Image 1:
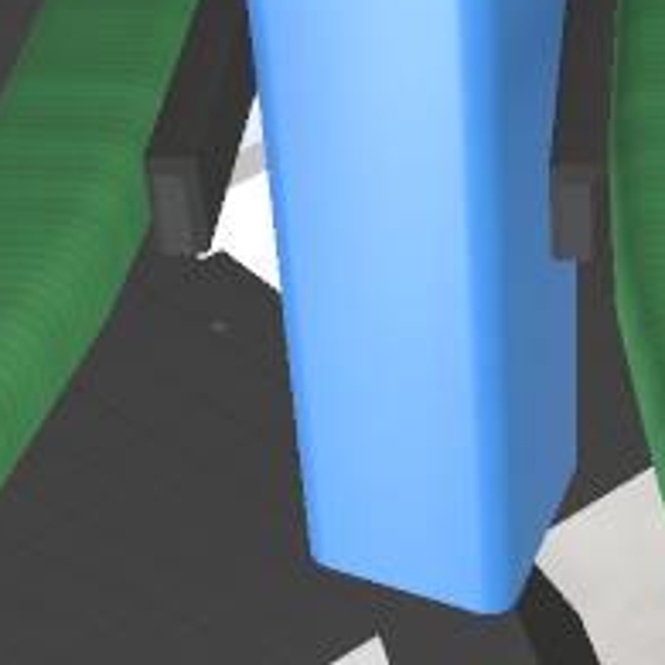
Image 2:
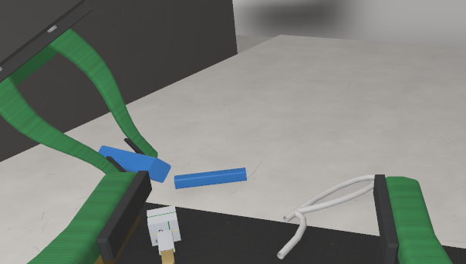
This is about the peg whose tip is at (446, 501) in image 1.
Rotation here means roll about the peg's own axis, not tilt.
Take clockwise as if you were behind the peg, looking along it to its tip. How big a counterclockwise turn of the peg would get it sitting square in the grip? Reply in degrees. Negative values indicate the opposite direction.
17

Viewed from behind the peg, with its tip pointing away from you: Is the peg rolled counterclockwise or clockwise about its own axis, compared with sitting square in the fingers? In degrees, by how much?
Clockwise, 17 deg

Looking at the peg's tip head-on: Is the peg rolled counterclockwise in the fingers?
Yes
